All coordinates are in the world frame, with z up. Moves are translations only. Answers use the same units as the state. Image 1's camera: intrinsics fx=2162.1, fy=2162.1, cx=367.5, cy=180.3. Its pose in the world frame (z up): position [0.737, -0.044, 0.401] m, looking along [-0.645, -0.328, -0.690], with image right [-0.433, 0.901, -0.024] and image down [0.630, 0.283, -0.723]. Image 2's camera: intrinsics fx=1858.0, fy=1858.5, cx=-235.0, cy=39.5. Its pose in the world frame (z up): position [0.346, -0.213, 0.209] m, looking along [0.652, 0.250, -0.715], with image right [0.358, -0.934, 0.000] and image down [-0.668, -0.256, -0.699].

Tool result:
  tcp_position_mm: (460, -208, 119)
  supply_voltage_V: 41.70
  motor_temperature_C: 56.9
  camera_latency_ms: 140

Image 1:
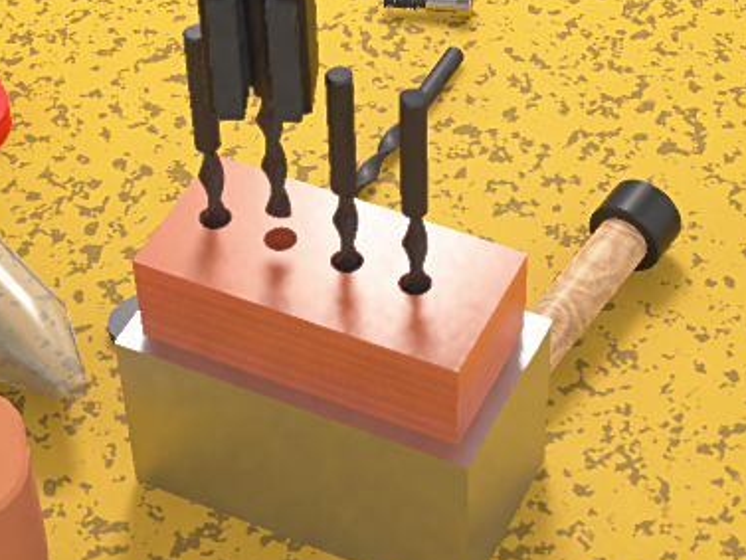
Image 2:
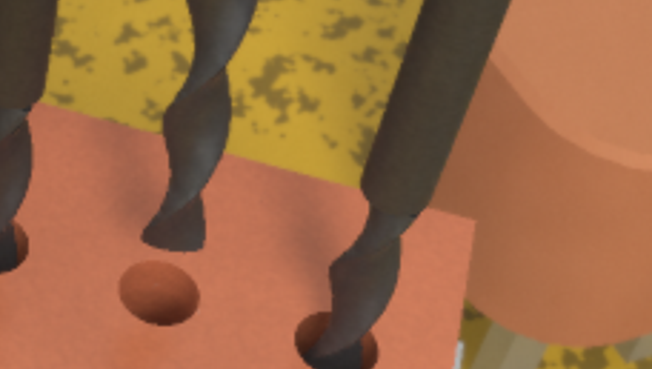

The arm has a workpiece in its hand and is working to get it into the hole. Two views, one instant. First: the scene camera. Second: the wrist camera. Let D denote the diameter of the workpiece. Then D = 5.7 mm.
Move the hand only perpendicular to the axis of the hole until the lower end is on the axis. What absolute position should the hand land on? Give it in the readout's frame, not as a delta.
(460, -208, 119)

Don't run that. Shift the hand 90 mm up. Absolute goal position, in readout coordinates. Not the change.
(460, -208, 209)
